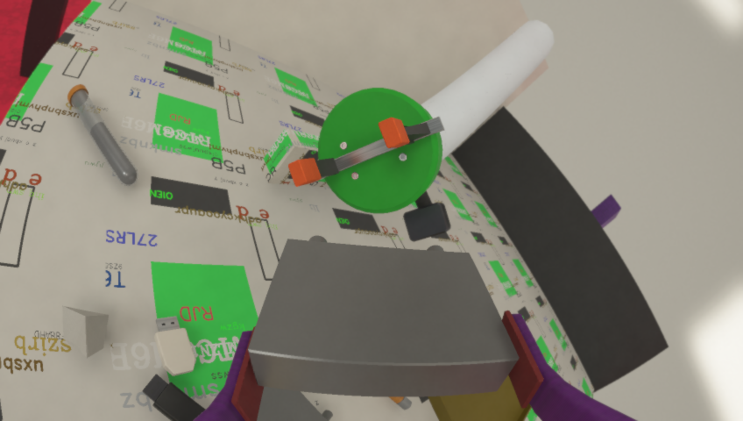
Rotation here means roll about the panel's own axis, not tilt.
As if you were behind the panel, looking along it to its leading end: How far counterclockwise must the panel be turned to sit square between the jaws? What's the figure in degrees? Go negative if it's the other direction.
8.7
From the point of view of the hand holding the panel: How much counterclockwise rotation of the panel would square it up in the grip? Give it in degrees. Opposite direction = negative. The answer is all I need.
8.7
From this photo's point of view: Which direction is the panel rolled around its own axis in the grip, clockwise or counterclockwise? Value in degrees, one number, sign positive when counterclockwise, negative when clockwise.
-8.7
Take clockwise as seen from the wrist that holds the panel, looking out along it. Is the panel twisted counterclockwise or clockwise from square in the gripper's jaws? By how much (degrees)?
Clockwise, 8.7°
